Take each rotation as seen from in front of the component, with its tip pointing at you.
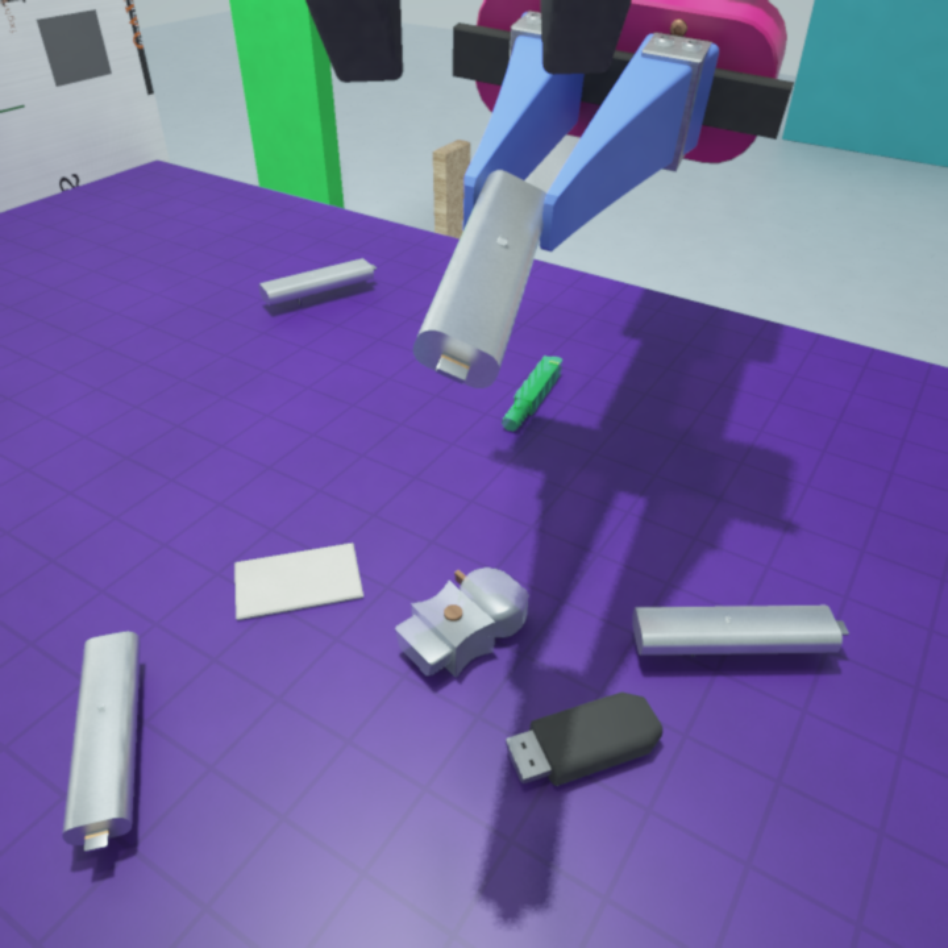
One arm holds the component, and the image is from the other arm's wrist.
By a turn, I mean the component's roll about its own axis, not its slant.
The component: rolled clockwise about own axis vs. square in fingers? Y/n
yes

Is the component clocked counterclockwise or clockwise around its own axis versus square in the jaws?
clockwise
